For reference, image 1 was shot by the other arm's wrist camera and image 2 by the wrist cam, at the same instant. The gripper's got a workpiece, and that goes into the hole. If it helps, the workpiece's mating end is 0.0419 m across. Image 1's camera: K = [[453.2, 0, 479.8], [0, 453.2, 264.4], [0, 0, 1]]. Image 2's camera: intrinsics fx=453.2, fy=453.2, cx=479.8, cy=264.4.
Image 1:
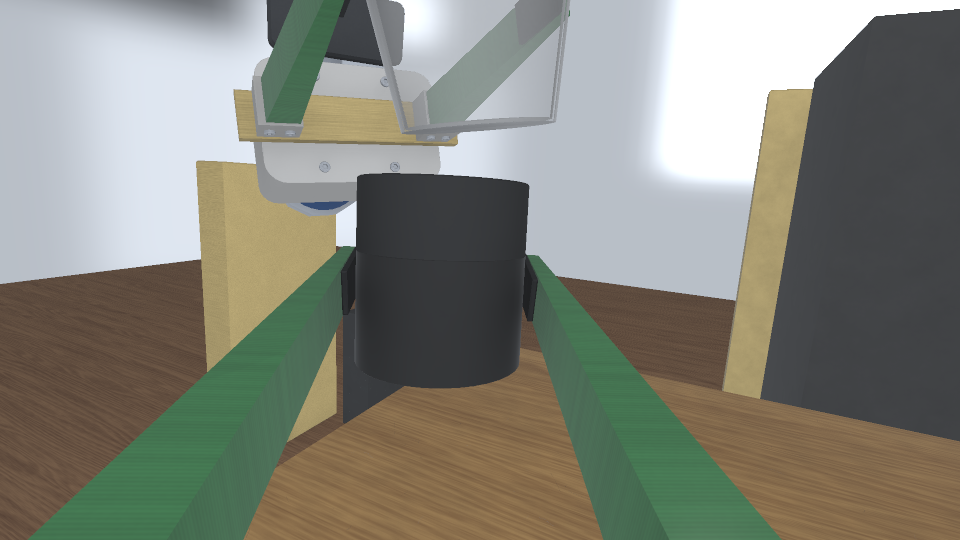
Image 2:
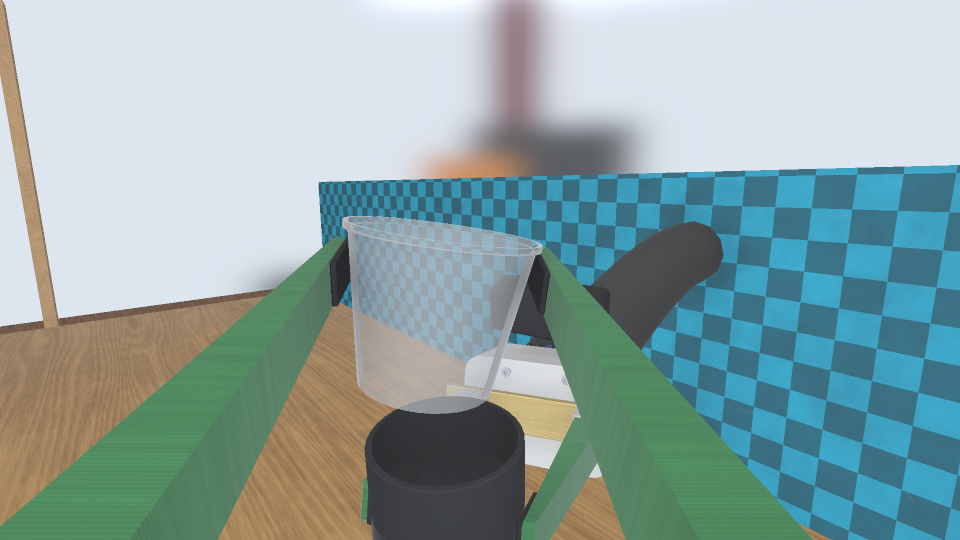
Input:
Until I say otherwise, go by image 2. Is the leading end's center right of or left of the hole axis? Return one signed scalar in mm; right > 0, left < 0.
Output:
-5
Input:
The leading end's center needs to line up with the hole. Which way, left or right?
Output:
Right
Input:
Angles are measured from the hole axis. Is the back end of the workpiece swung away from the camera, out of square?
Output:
Yes
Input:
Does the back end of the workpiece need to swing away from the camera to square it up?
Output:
No
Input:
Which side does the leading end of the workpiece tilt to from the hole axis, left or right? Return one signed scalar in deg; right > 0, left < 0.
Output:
-10
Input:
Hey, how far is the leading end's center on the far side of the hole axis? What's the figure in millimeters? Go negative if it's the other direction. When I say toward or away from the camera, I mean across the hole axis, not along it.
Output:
8
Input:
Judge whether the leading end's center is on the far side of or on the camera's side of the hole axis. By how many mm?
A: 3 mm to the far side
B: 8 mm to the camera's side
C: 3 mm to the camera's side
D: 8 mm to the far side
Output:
D
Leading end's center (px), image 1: [478, 128]
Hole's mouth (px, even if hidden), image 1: [444, 181]
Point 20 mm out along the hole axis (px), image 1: [447, 108]
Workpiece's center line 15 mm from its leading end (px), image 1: [474, 69]
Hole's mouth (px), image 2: [445, 435]
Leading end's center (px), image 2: [425, 380]
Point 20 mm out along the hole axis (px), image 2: [442, 375]
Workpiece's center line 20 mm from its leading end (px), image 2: [433, 320]
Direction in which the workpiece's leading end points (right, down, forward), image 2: [-0.14, 0.98, 0.15]
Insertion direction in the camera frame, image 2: [0.02, 0.97, 0.23]
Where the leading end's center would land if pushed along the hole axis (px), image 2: [427, 421]
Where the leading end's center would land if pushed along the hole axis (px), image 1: [476, 181]
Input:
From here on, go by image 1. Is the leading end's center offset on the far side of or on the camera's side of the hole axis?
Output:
Camera's side
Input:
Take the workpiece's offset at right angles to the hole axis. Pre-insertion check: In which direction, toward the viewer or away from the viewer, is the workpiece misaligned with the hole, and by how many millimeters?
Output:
Toward the viewer, 5 mm
